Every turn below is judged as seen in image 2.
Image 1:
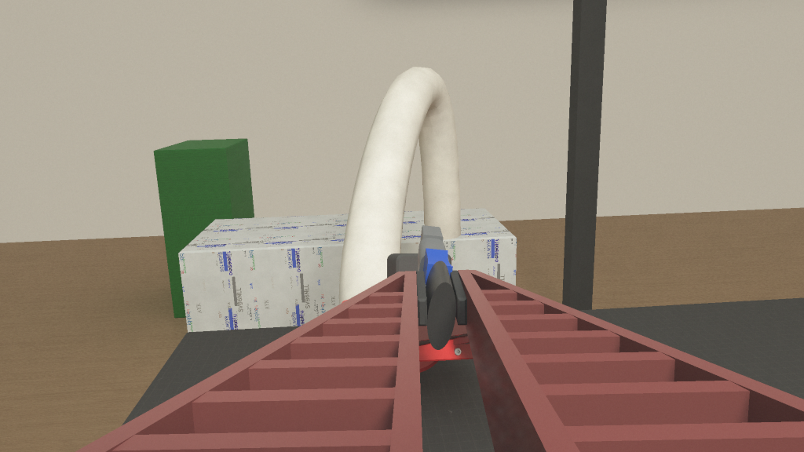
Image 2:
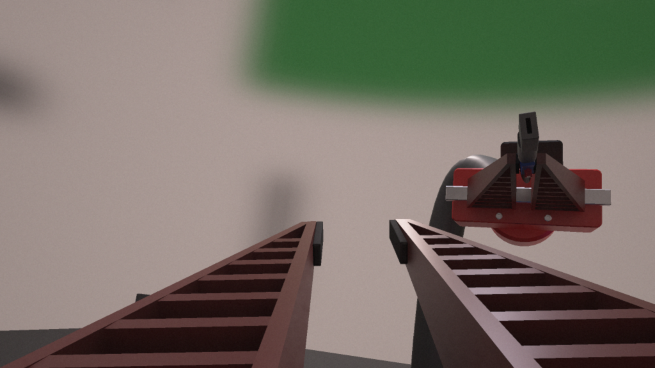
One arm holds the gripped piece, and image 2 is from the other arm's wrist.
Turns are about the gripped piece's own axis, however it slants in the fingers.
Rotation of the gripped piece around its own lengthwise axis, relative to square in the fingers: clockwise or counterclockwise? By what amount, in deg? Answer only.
counterclockwise, 7.6°

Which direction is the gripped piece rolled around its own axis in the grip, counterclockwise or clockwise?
counterclockwise
